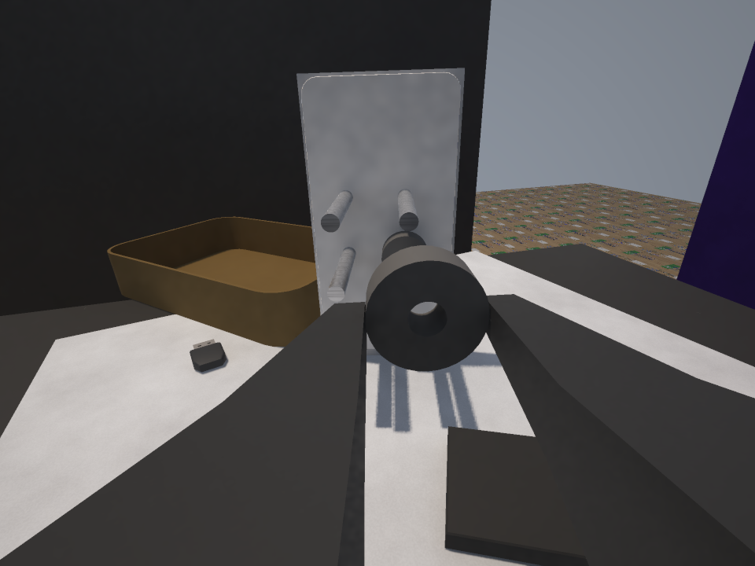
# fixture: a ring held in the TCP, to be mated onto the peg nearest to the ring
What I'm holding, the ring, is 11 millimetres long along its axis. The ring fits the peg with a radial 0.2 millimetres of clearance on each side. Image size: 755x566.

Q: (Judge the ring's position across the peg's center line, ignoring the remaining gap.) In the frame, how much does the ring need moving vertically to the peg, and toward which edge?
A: 0.7 mm, toward the top edge
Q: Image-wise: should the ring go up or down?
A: Up
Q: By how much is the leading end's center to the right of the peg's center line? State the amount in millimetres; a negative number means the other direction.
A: 0.2
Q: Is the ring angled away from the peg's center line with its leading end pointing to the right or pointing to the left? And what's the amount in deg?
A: left, 3 deg
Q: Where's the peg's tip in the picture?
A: (408, 221)
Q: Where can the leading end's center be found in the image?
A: (421, 298)
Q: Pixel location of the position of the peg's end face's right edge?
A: (418, 221)
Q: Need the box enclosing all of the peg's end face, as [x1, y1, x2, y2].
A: [399, 212, 418, 231]
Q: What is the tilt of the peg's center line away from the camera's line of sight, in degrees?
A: 15 deg
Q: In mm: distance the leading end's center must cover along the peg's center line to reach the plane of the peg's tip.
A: Unclear when looking along the axis: roughly 67 to 83 mm. A look from the side would help.
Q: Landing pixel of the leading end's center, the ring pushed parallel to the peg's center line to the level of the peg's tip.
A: (409, 223)
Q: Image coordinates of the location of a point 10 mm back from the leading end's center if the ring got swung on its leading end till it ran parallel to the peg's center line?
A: (424, 318)
